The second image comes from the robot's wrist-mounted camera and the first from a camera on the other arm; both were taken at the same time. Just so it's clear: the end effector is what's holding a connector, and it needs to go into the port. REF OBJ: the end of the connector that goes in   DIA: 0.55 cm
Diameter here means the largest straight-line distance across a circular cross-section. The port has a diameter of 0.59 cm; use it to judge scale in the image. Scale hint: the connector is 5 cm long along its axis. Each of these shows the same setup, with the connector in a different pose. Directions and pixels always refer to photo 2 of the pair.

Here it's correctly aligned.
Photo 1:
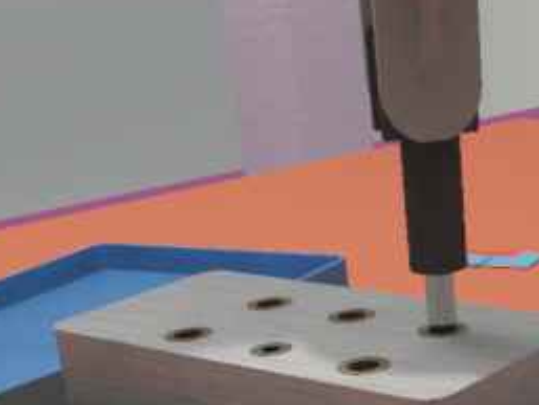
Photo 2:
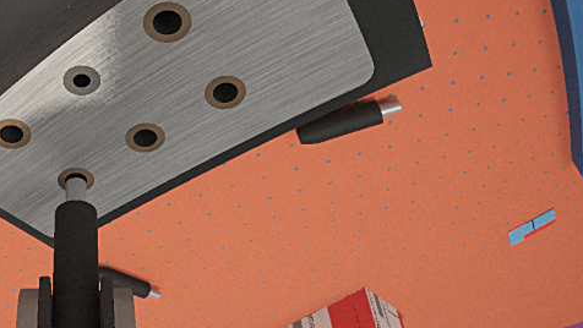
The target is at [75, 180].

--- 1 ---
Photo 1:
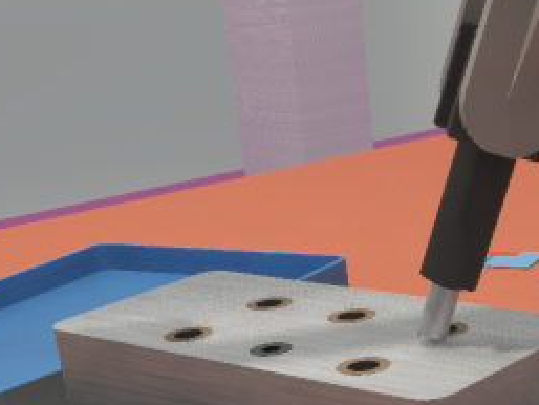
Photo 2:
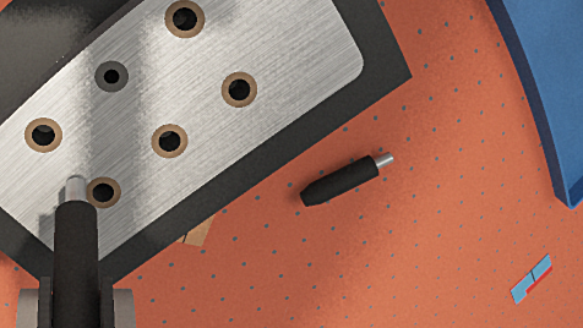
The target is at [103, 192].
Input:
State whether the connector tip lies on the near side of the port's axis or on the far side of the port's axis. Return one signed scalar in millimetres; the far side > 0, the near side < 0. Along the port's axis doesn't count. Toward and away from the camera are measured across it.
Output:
-4
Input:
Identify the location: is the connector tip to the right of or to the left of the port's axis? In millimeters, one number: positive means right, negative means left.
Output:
-7
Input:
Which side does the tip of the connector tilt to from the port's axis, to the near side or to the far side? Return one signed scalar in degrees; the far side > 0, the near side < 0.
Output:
-21
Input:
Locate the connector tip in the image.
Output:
[75, 182]
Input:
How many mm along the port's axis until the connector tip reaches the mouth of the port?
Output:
1 mm
